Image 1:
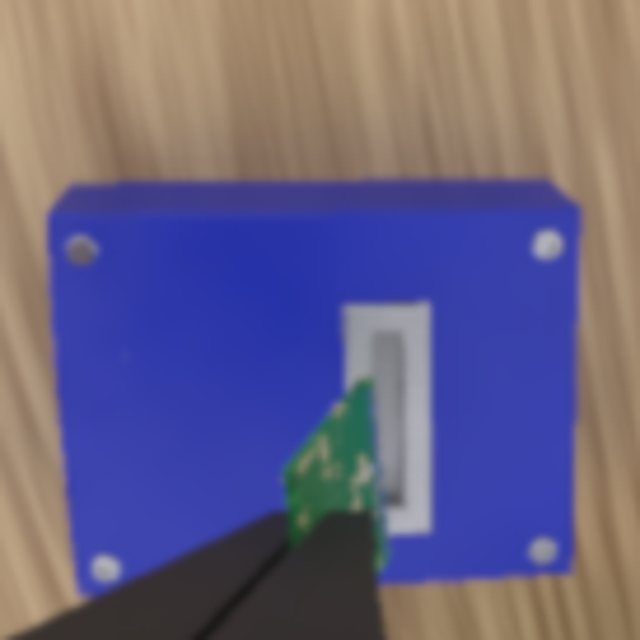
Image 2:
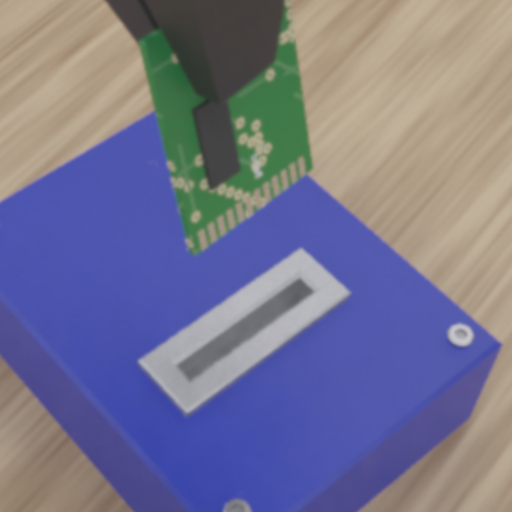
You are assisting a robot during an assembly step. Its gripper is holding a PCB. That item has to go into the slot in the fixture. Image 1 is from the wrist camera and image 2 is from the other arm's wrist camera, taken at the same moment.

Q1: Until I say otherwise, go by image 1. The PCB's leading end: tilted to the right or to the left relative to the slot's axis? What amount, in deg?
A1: 17 deg right

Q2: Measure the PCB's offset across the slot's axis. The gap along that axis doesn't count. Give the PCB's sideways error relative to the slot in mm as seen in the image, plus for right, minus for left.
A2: -3.3 mm

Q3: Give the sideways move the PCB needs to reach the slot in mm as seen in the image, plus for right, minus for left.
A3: +3.3 mm

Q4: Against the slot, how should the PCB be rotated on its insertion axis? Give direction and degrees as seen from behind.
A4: Clockwise 4°

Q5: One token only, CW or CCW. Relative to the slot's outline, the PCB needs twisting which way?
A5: CW

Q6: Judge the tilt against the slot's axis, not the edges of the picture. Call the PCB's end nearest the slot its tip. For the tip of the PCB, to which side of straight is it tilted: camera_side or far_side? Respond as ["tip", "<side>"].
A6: ["tip", "far_side"]

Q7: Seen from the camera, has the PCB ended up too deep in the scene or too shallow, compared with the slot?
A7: Too shallow

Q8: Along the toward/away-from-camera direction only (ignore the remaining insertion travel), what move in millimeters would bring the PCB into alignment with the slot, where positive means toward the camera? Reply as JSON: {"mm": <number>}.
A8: {"mm": -3.7}

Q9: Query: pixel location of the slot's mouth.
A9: x=389, y=424

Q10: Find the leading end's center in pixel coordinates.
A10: x=376, y=466

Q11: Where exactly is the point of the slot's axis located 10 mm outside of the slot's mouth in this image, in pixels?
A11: x=395, y=446

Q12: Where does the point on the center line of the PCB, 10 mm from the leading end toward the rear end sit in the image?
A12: x=358, y=492

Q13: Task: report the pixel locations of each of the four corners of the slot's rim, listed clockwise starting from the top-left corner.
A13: x=375, y=335, x=400, y=335, x=403, y=508, x=379, y=509

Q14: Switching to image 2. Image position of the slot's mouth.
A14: x=247, y=324

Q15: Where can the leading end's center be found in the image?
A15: x=253, y=210

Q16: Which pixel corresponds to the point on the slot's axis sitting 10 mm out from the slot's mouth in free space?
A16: x=250, y=292

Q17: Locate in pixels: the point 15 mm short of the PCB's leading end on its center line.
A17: x=238, y=132

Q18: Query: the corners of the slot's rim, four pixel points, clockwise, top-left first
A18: x=176, y=362, x=300, y=275, x=314, y=288, x=190, y=377

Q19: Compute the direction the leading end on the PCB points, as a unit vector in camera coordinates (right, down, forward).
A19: [0.17, 0.74, 0.65]

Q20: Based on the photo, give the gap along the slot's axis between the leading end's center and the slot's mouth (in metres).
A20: 0.0256

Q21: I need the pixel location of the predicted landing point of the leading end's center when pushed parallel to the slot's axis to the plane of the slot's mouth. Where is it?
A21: x=245, y=301

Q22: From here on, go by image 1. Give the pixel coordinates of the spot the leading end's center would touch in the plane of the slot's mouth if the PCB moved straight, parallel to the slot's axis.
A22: x=363, y=406

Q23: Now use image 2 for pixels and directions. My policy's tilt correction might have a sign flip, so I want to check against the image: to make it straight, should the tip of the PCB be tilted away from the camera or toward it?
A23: The tip should be tilted away from the camera.
